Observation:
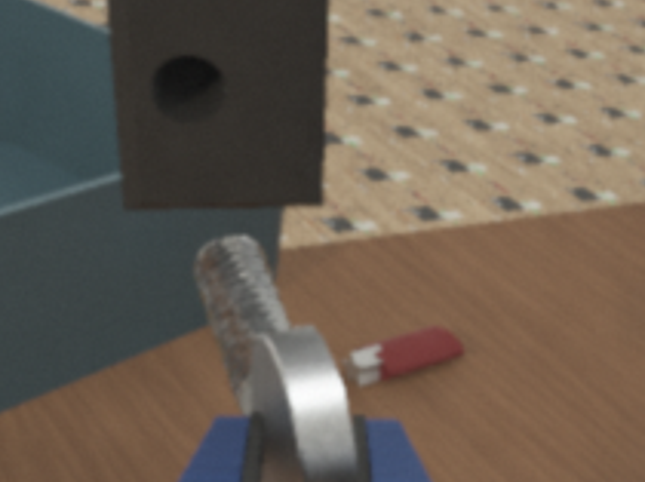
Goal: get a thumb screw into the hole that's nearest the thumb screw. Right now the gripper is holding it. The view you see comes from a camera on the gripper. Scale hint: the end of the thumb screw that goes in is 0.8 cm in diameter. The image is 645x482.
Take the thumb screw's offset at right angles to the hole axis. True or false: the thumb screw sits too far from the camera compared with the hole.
True
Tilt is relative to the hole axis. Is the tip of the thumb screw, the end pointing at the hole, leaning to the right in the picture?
No
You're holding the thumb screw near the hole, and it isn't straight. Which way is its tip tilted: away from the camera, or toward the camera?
toward
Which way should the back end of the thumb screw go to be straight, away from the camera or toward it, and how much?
Toward the camera, 7 degrees.
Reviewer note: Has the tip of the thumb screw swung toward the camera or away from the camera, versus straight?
The tip has swung 7° toward the camera.
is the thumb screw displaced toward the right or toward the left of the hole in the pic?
toward the right
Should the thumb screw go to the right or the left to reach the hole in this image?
The left
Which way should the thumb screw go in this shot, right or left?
It should go left.
